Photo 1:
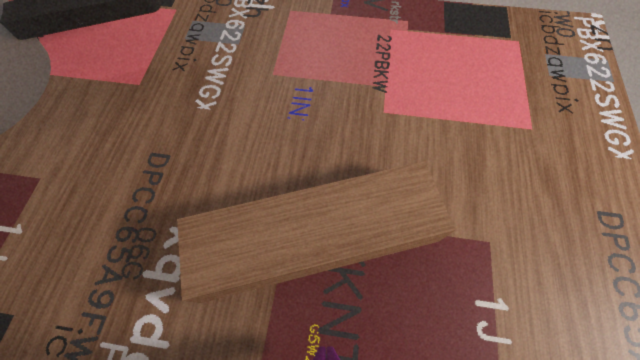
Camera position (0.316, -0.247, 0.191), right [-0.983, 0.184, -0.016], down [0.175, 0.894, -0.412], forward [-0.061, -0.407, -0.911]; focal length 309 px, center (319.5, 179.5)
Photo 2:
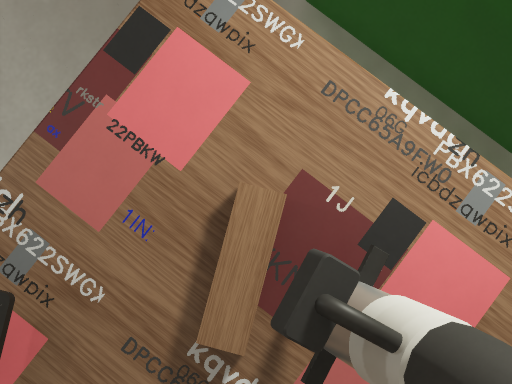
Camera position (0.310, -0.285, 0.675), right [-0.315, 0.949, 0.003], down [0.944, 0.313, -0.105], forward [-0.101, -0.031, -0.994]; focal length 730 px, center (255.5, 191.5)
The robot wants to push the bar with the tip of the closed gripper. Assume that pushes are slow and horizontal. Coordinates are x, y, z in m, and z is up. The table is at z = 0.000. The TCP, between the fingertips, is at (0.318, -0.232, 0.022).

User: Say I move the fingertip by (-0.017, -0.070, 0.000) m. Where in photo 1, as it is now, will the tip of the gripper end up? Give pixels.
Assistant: (331, 211)

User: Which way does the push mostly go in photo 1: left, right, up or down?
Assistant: up

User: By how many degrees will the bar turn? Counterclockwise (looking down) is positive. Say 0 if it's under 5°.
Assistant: 22

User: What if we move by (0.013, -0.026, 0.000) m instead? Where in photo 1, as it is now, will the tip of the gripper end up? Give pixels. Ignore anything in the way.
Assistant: (291, 303)
